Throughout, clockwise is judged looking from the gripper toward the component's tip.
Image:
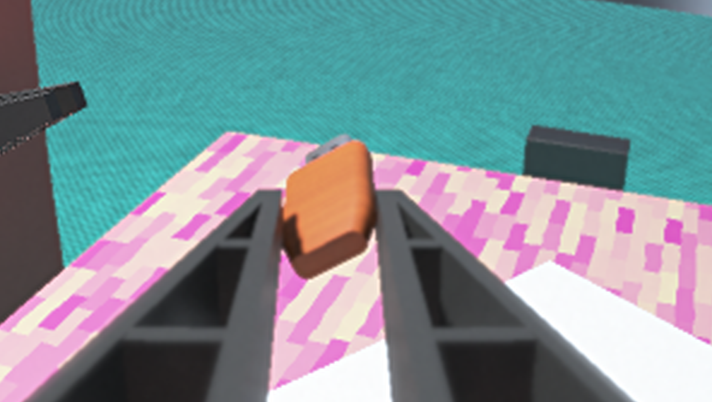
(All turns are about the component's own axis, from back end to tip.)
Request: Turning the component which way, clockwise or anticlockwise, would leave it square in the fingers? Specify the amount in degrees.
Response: Clockwise, 31°
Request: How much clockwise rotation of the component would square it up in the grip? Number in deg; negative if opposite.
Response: 31
